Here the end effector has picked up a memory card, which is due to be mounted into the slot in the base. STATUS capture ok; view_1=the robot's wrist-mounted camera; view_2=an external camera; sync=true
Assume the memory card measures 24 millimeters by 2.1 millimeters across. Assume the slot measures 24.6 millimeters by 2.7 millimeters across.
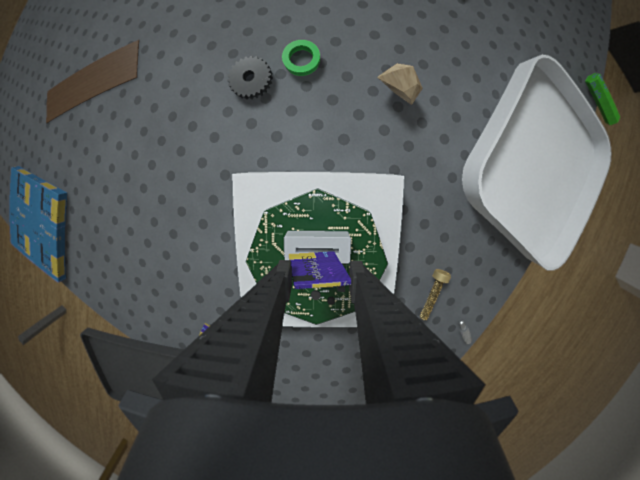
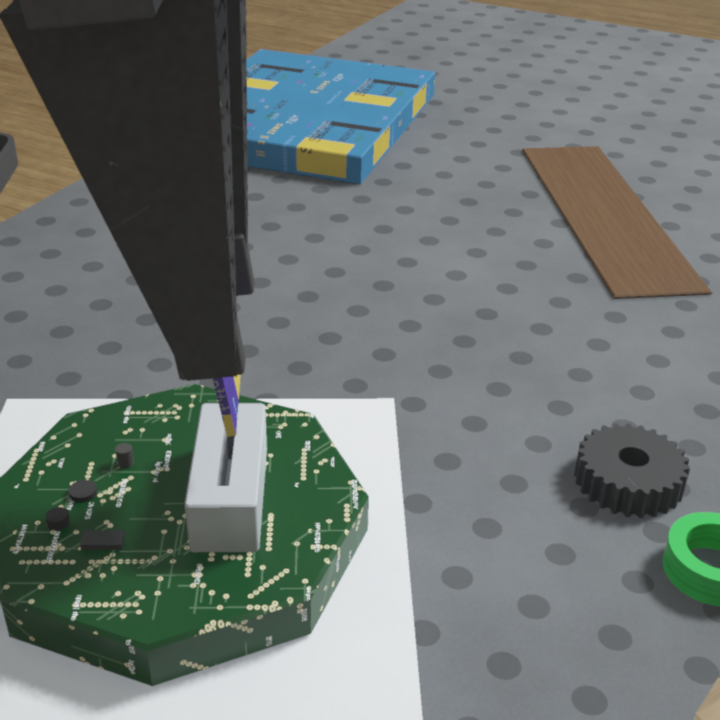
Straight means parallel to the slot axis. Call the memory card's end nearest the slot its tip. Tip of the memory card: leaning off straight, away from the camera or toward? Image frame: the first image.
Toward
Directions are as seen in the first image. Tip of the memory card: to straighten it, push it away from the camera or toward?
Away
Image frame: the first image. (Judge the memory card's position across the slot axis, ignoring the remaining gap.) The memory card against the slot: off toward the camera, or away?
toward the camera
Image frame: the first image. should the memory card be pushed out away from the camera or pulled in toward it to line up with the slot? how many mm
pushed out away from the camera, 1.9 mm
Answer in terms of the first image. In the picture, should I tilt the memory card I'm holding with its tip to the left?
No
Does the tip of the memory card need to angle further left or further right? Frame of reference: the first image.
Further right
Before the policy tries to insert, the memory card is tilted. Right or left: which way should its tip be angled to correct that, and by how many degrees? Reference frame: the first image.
Right, 11 degrees
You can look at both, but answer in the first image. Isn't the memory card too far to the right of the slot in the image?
No
